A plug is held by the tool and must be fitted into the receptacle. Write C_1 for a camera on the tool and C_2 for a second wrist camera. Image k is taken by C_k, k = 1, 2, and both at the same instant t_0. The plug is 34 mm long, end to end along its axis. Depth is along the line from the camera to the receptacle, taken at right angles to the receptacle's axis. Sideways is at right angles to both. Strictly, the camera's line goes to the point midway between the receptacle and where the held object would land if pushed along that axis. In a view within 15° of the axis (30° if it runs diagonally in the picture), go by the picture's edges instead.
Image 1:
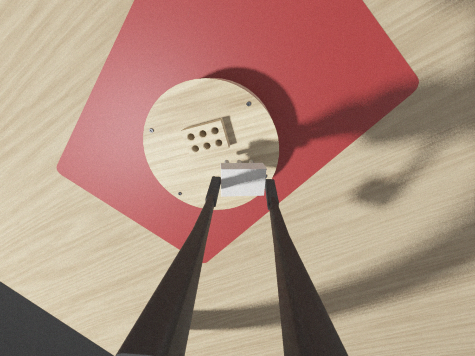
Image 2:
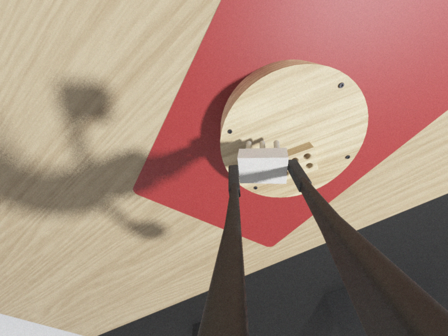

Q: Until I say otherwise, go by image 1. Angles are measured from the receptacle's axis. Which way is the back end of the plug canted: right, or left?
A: It's canted right.
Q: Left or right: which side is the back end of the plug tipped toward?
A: Right
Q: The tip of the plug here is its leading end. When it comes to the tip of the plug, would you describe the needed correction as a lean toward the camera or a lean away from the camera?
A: Toward
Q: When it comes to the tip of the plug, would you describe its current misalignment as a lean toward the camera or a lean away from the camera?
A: Away
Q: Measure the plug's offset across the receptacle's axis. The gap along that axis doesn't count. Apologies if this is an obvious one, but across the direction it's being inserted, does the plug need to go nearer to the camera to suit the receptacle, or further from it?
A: nearer
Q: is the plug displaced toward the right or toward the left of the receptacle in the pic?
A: toward the right
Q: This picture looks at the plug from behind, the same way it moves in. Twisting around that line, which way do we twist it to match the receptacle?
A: Counterclockwise.
